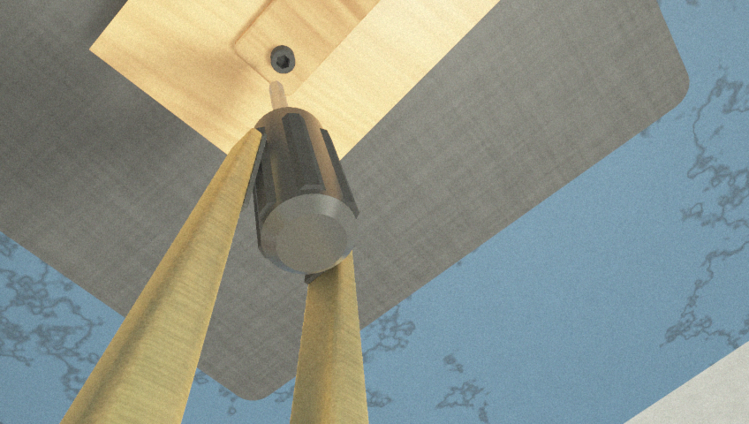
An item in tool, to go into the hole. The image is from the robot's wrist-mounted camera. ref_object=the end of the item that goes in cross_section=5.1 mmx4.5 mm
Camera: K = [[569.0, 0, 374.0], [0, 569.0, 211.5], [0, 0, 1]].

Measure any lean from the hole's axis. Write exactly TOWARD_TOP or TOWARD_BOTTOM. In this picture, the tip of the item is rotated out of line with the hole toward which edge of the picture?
TOWARD_TOP
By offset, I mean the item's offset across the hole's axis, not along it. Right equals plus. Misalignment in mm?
-3.5 mm
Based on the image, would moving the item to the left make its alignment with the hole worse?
Yes
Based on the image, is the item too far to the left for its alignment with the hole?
Yes
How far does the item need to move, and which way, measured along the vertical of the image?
3.5 mm toward the top
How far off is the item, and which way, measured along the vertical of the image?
3.5 mm toward the bottom
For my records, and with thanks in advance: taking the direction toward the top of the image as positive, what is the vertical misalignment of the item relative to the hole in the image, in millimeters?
-3.5 mm
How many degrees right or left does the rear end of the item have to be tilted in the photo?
3° left.
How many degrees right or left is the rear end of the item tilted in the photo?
3° right.
